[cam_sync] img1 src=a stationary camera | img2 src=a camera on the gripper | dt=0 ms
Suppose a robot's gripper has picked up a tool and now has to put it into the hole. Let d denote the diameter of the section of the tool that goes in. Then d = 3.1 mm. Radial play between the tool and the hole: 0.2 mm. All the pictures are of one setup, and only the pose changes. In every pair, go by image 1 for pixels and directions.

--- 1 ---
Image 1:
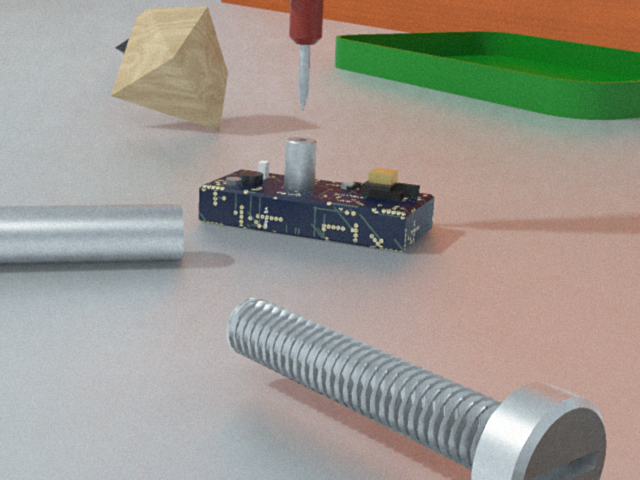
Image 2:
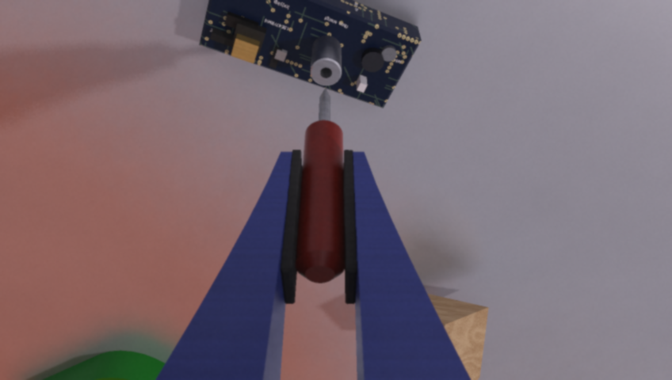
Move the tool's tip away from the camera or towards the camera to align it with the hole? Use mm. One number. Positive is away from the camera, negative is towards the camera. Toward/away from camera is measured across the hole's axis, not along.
0
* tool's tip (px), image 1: (302,110)
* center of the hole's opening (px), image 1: (301,139)

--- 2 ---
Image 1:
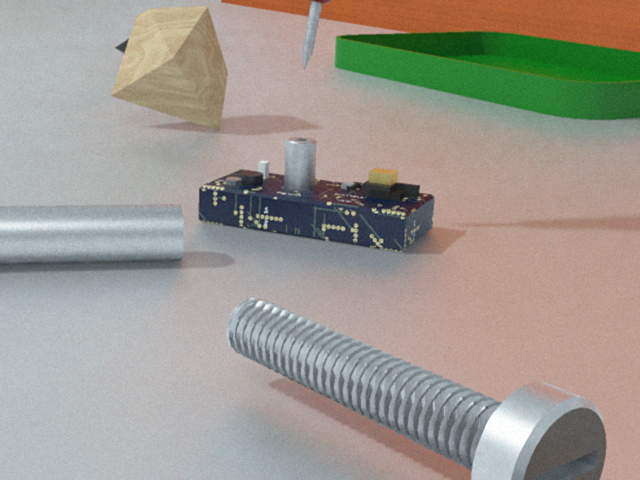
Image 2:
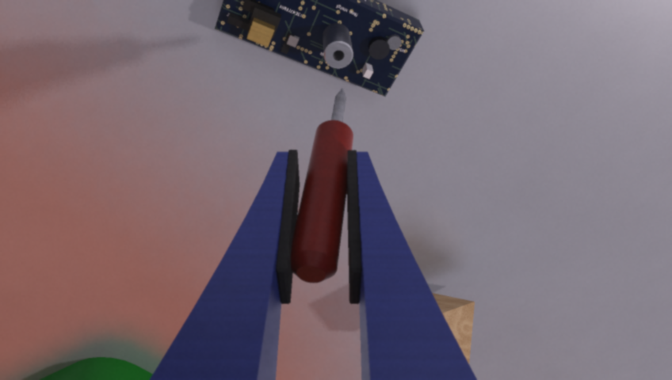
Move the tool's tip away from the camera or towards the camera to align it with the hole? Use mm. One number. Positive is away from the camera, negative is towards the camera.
0
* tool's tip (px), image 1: (304,68)
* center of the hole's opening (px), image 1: (301,139)

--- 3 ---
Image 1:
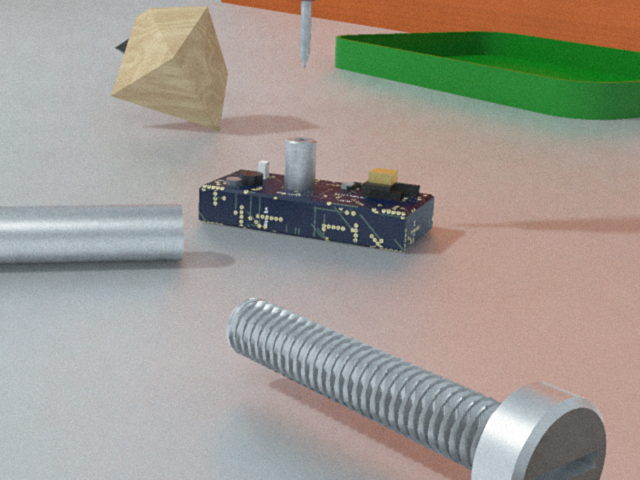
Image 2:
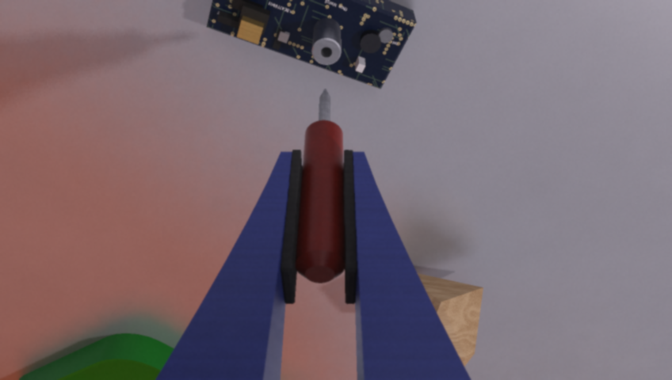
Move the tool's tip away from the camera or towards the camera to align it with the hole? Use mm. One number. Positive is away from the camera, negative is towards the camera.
0
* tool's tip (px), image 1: (304,68)
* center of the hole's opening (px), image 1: (301,139)

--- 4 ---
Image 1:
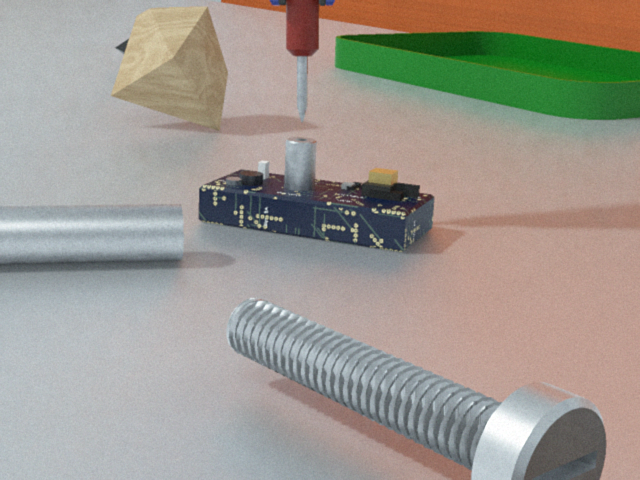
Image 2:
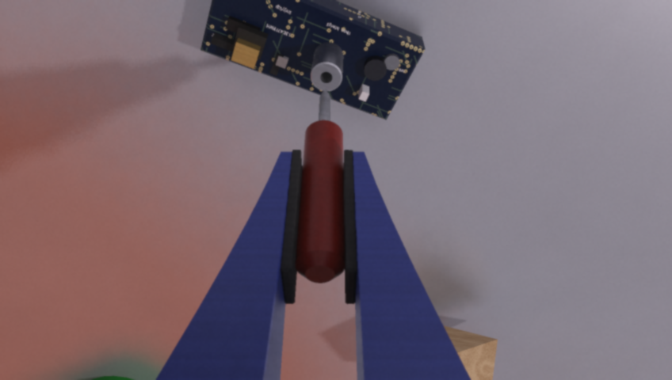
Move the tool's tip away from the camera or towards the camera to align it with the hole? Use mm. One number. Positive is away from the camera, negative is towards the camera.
-1
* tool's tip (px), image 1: (302,122)
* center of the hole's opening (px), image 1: (301,139)

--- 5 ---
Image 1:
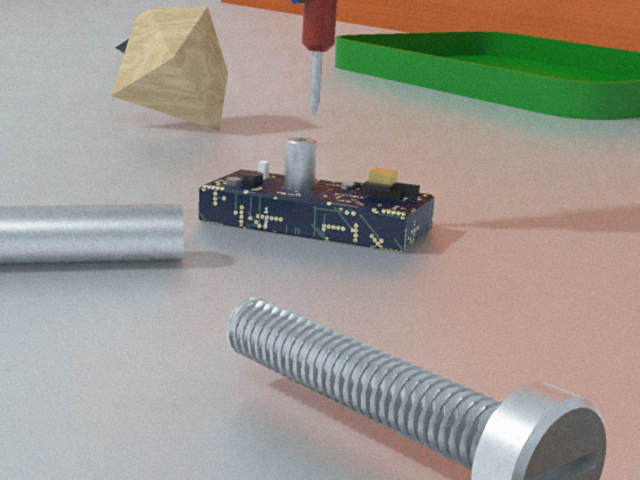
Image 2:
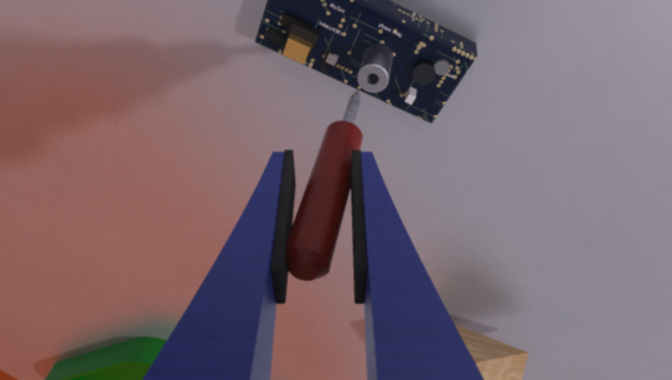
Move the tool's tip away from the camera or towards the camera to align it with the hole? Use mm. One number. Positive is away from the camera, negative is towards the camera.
0
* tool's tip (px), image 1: (313,117)
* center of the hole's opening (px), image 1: (301,139)
